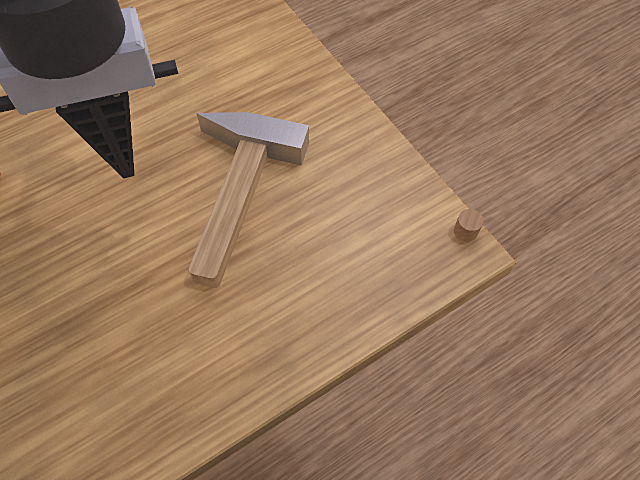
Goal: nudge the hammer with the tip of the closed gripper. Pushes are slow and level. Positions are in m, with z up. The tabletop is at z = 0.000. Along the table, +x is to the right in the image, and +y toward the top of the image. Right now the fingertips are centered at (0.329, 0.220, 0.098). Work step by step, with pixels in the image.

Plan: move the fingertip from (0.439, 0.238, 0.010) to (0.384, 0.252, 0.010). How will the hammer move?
Center of mass: (259, 141)
Path: (270, 207) to (213, 194)
Looking along the push, its line passes 0.068 m left of the center of mass.
Pushing on the left turns it clockwise.
Answer: It slides, and turns clockwise by about 30° (seen from above).
